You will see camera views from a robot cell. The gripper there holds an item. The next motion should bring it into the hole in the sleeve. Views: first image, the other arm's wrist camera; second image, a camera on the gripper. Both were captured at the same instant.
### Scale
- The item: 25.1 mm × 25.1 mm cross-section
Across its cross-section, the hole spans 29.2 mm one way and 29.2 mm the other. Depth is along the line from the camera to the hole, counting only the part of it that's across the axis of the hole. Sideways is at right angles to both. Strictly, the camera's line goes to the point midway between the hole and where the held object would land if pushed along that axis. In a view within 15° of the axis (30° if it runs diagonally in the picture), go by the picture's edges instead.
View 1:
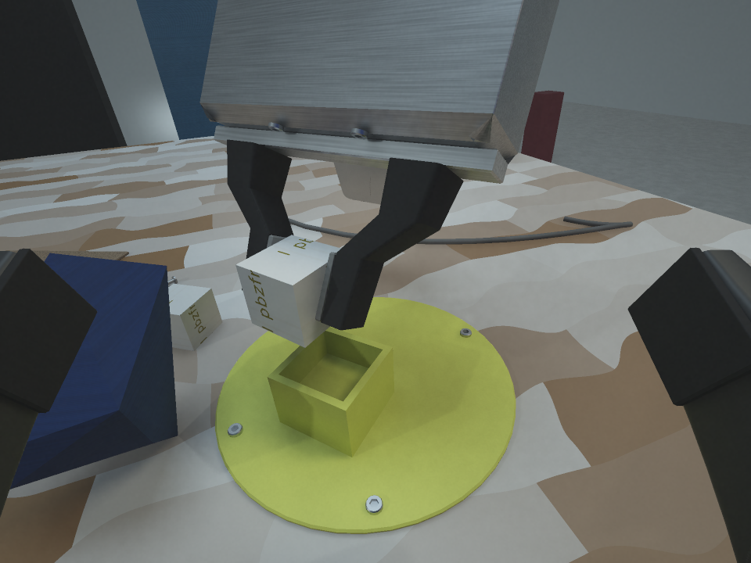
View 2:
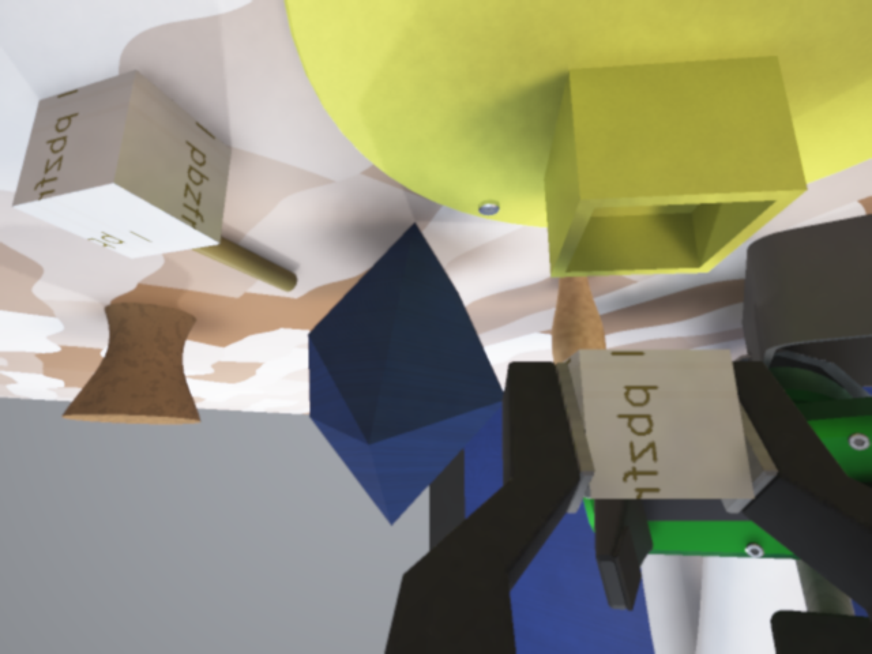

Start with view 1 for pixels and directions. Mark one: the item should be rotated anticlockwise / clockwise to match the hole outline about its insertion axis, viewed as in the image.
anticlockwise
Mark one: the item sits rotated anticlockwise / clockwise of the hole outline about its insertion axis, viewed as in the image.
clockwise
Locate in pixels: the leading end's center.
(303, 315)
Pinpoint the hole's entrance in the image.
(332, 361)
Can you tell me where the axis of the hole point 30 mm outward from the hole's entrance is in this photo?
(322, 297)
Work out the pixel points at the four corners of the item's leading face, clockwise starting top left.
(252, 323), (301, 289), (352, 307), (305, 348)
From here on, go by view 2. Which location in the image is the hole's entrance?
(654, 242)
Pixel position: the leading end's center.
(626, 363)
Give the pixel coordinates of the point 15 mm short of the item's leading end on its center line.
(634, 444)
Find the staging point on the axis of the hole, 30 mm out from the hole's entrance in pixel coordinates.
(674, 396)
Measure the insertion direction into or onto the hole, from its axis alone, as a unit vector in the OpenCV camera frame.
[0.00, -0.96, 0.26]
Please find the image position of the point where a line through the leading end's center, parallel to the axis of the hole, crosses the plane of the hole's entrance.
(614, 252)
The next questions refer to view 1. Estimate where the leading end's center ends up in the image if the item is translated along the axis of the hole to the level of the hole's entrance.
(312, 363)
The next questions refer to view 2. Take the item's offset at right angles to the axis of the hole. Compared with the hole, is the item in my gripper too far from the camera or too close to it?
It's too far from the camera.
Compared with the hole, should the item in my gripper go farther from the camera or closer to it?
It should go closer to the camera.
